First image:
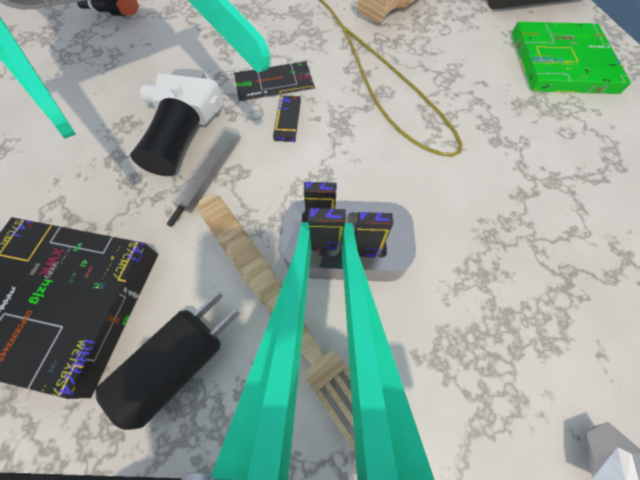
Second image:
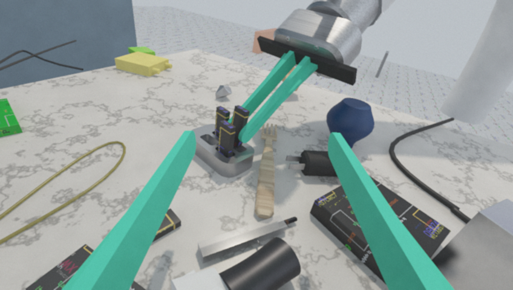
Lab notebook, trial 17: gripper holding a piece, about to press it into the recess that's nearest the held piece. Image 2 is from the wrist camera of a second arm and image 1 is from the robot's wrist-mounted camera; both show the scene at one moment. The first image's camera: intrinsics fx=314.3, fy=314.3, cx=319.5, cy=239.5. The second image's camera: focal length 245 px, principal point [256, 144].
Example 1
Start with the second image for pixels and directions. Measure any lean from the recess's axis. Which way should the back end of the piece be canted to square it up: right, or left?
It should be canted left.

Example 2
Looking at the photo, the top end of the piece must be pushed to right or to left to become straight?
left

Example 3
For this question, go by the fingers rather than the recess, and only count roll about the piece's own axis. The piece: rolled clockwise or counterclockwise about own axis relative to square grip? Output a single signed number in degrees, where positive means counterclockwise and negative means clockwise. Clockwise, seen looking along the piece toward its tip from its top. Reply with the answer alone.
0

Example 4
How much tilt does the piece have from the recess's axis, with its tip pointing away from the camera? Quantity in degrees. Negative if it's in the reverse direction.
-5

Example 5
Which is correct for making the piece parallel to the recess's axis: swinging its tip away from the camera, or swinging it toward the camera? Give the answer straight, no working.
Away

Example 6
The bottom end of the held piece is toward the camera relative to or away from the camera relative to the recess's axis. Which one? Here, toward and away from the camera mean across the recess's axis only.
Away

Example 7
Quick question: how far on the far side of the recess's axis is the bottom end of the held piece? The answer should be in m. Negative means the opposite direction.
0.003

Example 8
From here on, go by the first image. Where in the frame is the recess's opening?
[319, 245]

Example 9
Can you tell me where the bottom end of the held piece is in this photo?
[326, 245]

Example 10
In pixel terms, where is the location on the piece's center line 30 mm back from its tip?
[326, 222]

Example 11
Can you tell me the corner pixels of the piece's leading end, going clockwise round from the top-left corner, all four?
[312, 239], [341, 240], [341, 250], [311, 250]

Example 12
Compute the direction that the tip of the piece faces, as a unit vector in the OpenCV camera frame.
[0.01, 0.33, 0.94]

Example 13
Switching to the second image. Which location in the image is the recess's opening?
[236, 146]

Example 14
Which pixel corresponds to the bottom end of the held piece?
[234, 144]

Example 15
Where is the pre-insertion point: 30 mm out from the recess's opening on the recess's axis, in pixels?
[240, 119]

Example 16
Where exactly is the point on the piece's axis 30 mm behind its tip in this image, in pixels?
[240, 116]

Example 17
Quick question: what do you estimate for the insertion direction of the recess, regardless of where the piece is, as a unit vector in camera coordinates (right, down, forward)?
[-0.15, 0.82, 0.55]

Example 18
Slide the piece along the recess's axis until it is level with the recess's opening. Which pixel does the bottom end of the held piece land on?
[234, 144]

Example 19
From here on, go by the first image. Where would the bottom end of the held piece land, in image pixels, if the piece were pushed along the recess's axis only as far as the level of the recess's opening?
[326, 245]
